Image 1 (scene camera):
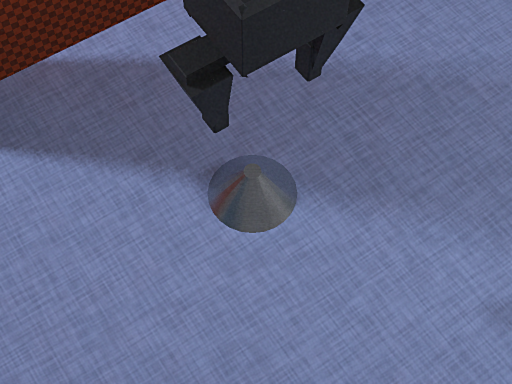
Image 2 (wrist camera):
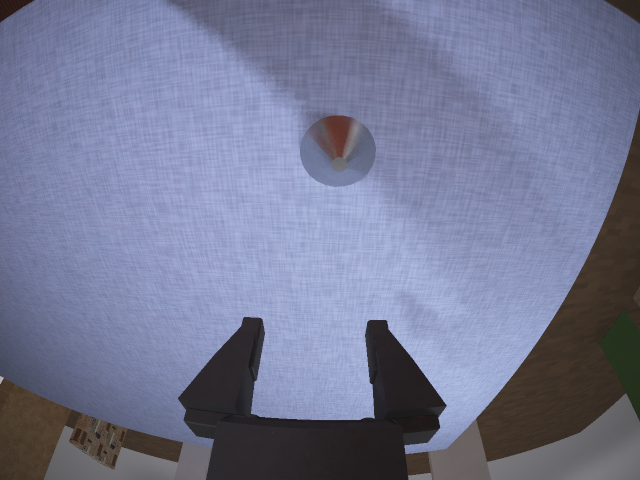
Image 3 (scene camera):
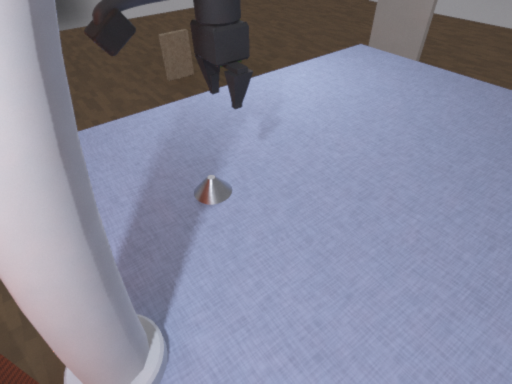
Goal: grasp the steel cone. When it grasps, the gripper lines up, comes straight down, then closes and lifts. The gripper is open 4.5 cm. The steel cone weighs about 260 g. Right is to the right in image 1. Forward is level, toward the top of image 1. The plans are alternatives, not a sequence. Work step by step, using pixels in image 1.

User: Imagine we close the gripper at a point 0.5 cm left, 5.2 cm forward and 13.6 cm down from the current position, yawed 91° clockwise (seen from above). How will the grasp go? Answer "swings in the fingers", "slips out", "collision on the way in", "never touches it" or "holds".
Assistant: Open fingertips: (234, 132) and (270, 179)
Their height above the table: 1.5 cm
Way in: a finger hits the steel cone at (264, 176).
Answer: collision on the way in

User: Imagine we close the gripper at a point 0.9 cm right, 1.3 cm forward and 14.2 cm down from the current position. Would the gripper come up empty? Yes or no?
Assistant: Open fingertips: (244, 228) and (300, 194)
Their height above the table: 0.9 cm
Way in: clear.
The fingers overlap it by 0.4 cm from their tips.
They meet a corner or a slope.
That's too steep for friction to hold.
Answer: Yes
